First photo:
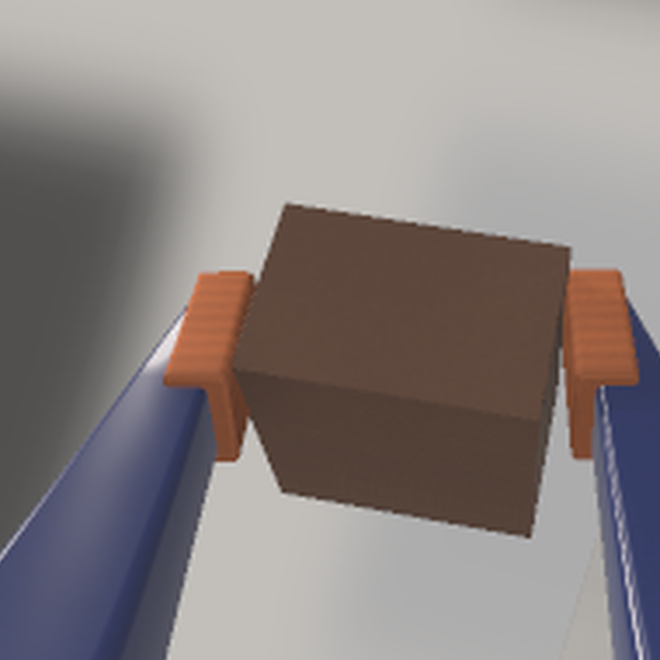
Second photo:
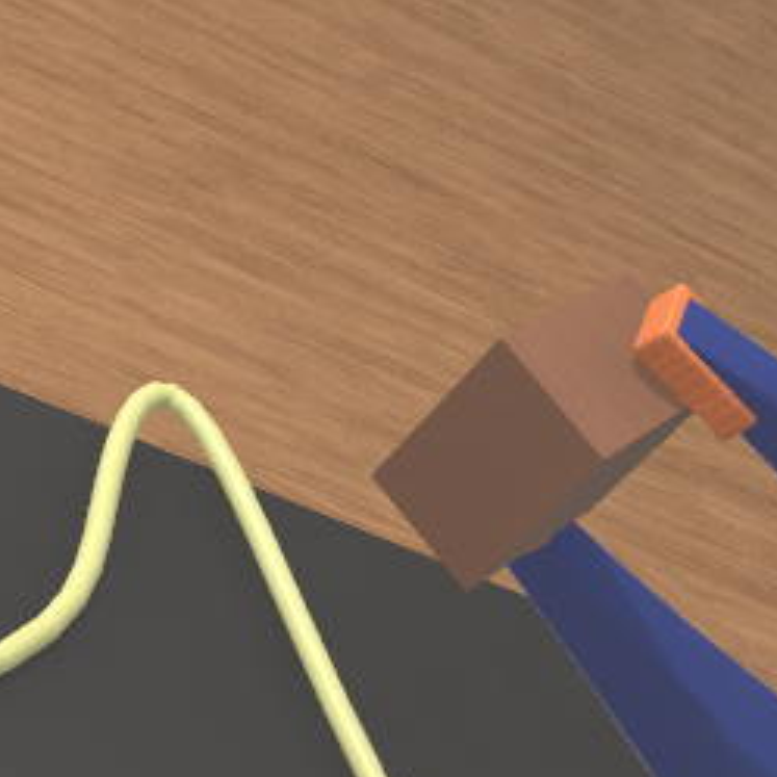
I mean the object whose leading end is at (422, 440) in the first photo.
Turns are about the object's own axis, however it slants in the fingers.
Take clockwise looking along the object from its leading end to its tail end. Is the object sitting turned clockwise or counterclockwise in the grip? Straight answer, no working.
Counterclockwise
